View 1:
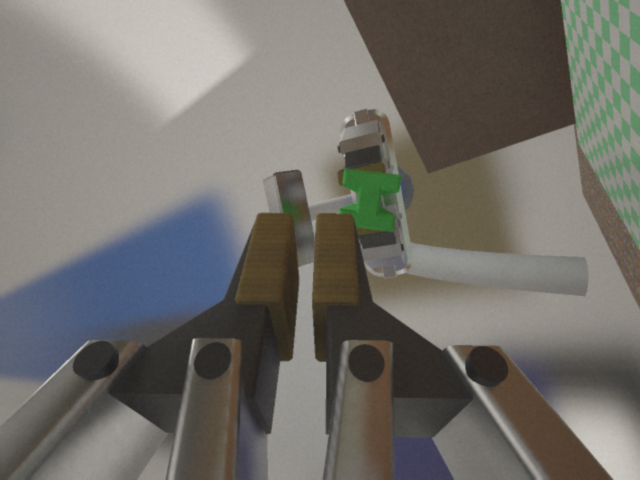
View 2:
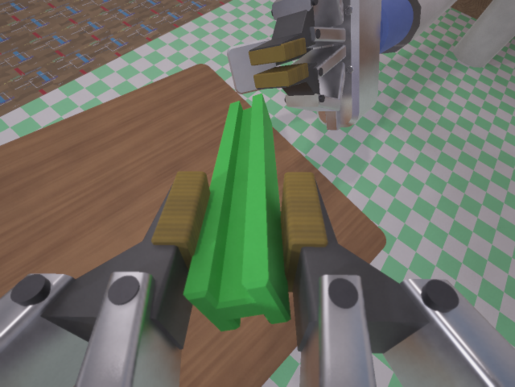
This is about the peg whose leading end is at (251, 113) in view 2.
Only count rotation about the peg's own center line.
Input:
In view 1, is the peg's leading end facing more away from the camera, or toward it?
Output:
toward

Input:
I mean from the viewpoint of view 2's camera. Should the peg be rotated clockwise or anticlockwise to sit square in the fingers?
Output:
clockwise

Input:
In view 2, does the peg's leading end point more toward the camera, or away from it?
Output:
away

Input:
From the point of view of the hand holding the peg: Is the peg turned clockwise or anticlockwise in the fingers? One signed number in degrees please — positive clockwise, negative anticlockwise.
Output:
-18
